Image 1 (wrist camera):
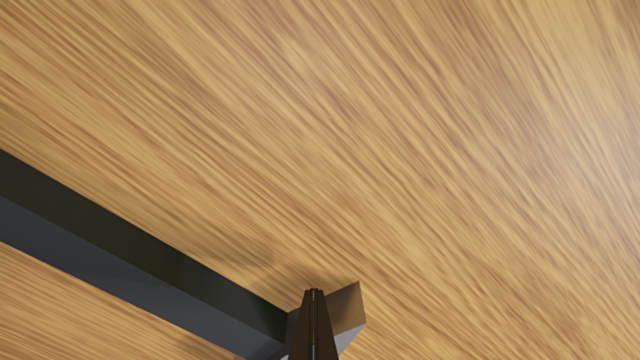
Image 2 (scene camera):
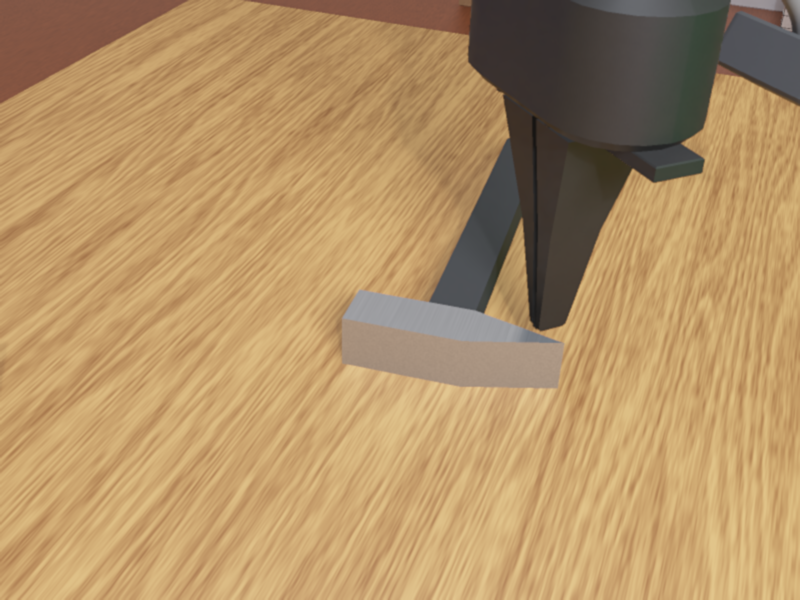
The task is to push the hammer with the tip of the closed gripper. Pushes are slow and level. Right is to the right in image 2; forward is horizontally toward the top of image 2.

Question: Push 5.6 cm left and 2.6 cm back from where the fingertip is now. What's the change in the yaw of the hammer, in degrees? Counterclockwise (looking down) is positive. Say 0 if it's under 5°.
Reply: -48
